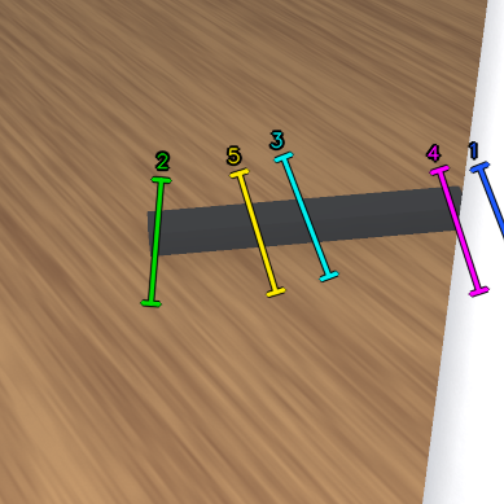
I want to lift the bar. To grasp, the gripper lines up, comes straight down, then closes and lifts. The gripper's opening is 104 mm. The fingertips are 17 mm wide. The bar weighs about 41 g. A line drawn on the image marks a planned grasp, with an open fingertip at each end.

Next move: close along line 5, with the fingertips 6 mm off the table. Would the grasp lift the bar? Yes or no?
Yes
